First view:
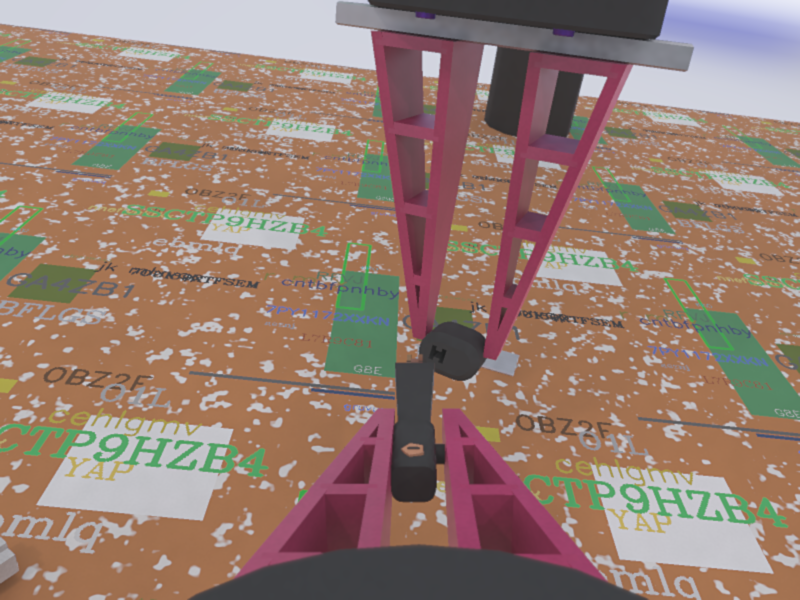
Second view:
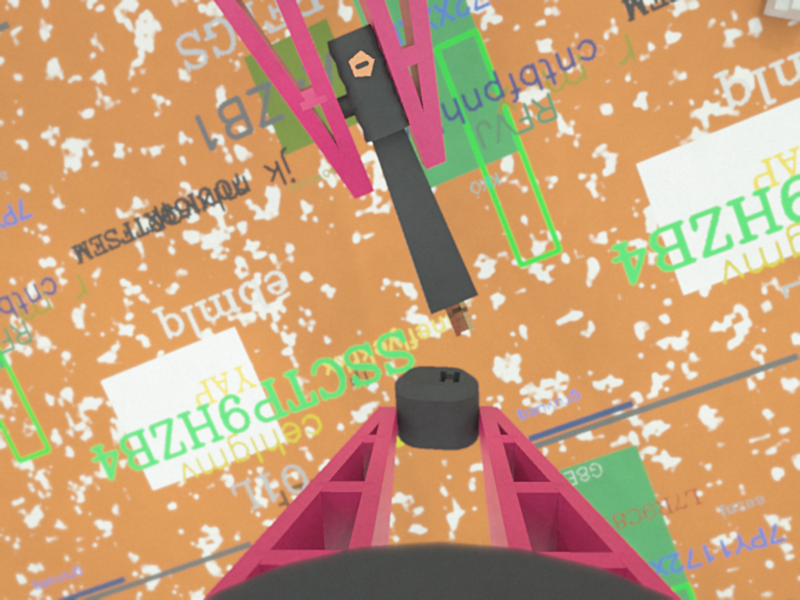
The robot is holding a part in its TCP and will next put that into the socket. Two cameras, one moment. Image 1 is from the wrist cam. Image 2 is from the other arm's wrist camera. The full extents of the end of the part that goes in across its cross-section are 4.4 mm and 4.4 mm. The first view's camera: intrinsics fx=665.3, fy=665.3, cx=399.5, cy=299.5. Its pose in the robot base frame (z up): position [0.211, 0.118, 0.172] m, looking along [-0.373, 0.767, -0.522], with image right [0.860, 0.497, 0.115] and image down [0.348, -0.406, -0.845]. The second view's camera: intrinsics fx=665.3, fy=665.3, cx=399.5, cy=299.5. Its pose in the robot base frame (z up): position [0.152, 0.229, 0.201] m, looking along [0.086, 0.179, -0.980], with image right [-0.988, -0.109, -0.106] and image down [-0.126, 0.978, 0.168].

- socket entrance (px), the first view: [437, 354]
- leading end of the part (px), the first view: [414, 361]
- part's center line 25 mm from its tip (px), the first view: [414, 397]
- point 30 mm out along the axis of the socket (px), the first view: [405, 386]
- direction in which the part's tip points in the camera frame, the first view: [0.03, -0.28, 0.96]
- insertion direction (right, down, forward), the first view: [0.33, -0.20, 0.92]
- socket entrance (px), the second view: [449, 376]
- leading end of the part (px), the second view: [463, 329]
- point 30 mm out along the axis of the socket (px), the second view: [446, 254]
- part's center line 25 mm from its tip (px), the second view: [424, 228]
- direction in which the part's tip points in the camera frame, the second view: [0.36, 0.85, 0.37]
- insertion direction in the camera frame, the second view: [0.05, 0.90, 0.43]
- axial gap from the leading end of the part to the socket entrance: 12.5 mm
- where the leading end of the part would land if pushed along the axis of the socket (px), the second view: [464, 377]
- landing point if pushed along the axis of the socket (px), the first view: [427, 349]
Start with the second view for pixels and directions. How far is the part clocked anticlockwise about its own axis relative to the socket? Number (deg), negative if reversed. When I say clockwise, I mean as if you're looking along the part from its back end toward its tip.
17
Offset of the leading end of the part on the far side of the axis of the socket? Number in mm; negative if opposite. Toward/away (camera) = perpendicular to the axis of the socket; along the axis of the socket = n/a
-0.5
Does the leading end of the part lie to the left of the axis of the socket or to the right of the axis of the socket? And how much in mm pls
3.4 mm right
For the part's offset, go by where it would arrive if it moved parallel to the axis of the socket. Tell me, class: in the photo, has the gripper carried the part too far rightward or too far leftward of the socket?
It has carried it too far rightward.
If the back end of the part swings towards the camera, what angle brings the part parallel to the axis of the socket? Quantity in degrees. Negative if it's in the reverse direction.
0
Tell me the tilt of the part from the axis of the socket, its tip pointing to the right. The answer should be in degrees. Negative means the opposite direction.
18
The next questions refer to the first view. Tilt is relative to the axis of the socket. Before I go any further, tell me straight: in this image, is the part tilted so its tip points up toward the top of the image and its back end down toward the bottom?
Yes
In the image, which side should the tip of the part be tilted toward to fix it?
Right
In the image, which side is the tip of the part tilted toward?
Left
